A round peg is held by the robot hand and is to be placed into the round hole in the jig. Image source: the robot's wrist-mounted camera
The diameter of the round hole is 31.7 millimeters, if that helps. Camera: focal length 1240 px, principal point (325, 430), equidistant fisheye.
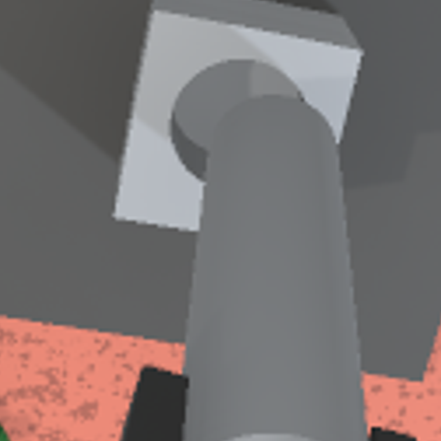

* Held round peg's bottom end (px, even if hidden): (273, 151)
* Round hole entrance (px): (239, 126)
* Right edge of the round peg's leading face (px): (327, 142)
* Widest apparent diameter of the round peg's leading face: 111 px
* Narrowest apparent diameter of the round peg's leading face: 100 px
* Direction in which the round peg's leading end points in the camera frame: [-0.03, -0.59, 0.80]

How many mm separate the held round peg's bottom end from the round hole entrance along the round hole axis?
Unclear from this far: roughly 1 to 30 mm. A closer look would help.
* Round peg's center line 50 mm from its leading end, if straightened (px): (293, 235)
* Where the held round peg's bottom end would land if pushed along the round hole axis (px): (271, 143)

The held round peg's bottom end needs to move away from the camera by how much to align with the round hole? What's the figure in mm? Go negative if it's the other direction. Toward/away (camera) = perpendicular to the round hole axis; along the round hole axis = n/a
-6

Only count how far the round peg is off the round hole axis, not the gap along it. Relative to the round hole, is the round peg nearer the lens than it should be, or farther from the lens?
Farther

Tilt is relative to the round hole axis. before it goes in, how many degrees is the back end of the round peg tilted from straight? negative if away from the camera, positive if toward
-4°

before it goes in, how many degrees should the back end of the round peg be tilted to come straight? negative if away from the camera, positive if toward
+4°

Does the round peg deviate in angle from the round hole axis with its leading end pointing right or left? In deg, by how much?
Right, 5°

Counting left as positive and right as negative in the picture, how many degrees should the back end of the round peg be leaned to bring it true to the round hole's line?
-5°

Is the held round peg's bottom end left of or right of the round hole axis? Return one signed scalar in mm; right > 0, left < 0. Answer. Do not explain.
+6

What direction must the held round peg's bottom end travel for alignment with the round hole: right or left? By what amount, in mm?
Left, 6 mm
